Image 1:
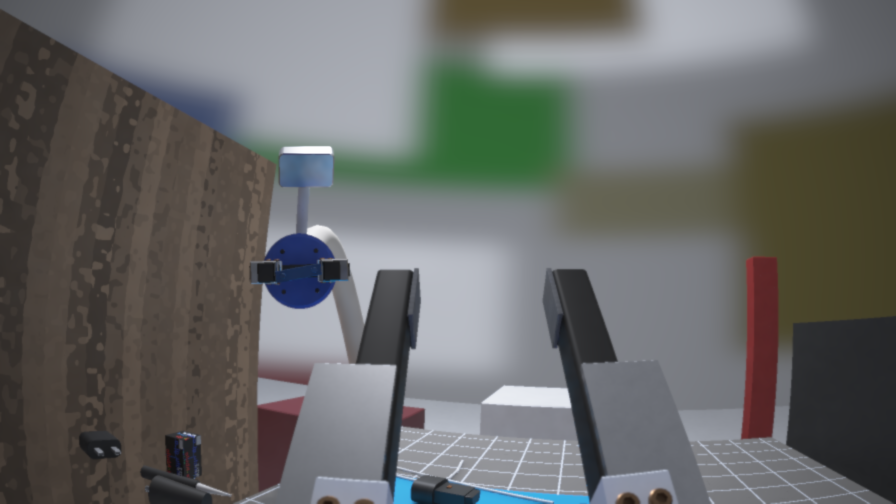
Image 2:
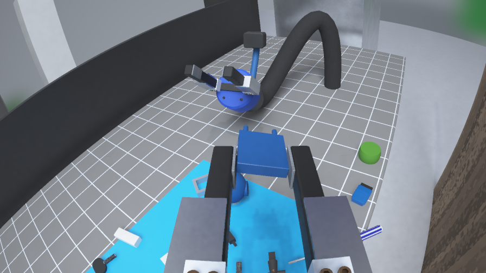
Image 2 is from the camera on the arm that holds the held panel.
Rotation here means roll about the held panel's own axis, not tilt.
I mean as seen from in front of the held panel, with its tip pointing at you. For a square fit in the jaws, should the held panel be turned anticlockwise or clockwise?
clockwise
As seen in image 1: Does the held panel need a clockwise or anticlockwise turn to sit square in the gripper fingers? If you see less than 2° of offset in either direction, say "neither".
clockwise
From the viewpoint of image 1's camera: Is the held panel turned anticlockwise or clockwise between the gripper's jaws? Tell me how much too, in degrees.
9° anticlockwise
